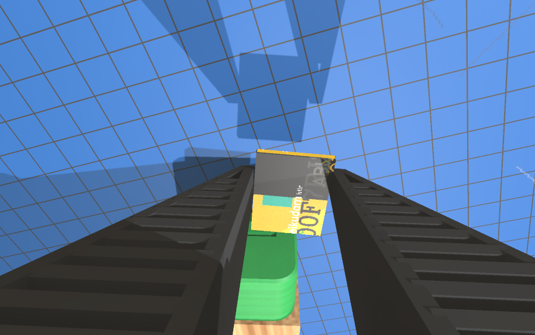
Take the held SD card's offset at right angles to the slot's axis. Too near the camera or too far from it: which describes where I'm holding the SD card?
Too near the camera.
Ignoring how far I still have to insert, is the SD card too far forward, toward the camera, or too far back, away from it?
It's too far forward.
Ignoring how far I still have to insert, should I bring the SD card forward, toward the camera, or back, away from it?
I should bring it back.
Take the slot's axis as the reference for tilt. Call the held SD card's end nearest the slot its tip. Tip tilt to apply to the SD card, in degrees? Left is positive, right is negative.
-3.5°
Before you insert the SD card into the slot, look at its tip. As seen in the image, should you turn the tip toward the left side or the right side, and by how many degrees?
The right side, 3.5 degrees
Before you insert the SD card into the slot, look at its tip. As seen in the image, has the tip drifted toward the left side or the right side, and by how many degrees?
The left side, 3.5 degrees
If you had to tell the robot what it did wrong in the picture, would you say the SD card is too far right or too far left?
I'd say it's too far right.
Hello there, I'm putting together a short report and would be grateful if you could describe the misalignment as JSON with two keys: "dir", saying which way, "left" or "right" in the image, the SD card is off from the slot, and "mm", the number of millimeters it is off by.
{"dir": "right", "mm": 15}
